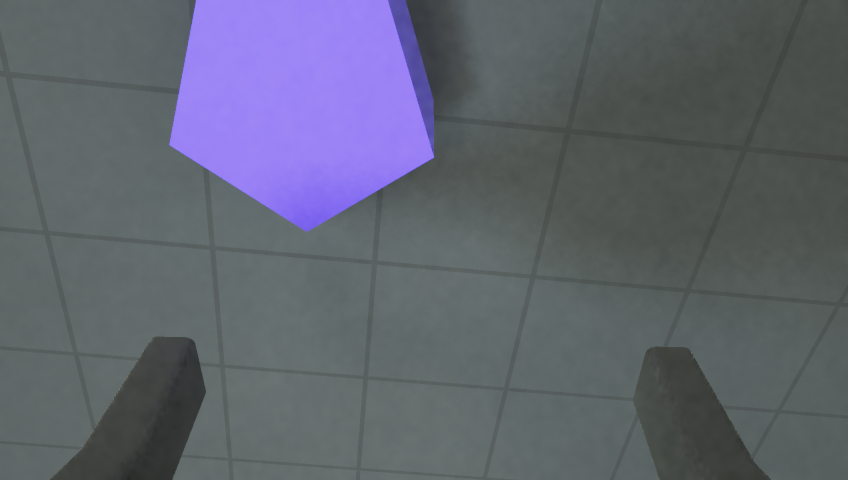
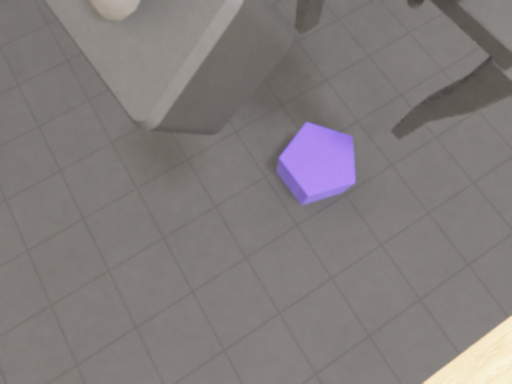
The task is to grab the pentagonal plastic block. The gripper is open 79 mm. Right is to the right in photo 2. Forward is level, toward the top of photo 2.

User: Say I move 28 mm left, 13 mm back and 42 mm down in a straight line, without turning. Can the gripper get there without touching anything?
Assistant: No
